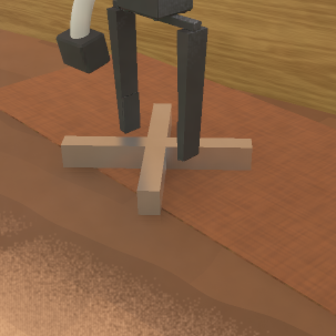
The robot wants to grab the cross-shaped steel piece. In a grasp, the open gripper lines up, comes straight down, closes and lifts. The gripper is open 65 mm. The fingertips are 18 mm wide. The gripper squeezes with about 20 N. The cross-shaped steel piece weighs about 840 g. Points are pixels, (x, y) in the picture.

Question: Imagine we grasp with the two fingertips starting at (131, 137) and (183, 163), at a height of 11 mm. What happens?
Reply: It's held firmly, and lifts cleanly.
